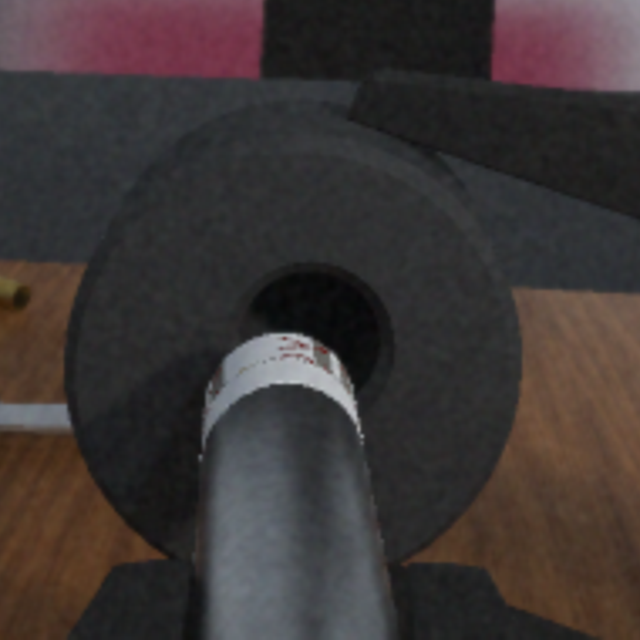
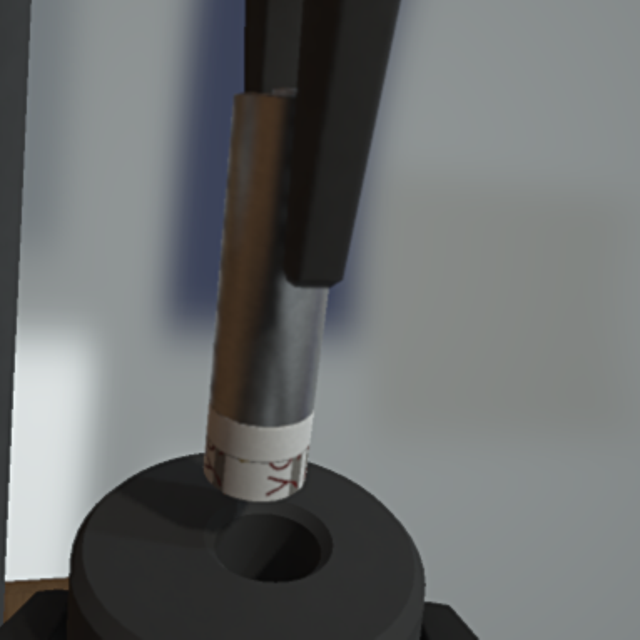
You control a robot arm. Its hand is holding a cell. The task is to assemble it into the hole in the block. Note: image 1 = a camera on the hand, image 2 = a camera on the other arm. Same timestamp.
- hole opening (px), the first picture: (308, 348)
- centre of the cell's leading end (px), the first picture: (279, 406)
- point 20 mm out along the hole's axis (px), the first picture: (306, 422)
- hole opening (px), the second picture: (268, 536)
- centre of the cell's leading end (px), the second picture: (254, 470)
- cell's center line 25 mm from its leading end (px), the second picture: (267, 338)
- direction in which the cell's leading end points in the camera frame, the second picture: [-0.09, 0.97, 0.21]
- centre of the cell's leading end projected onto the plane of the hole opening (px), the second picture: (250, 525)
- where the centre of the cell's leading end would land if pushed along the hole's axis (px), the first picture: (282, 367)
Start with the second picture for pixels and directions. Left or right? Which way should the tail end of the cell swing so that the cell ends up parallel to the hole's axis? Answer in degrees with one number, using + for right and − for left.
-1
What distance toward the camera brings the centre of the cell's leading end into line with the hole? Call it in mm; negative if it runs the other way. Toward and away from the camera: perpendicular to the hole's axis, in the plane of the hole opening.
2.4
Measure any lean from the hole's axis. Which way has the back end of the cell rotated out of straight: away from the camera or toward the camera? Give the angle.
Toward the camera, 4°
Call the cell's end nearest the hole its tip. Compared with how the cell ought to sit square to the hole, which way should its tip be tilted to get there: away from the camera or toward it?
Toward it
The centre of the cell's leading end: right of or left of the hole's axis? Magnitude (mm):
left, 3.5 mm
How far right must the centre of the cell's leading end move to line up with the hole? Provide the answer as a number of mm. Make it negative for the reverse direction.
3.5
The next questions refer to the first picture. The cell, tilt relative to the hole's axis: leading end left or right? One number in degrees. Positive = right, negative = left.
-4
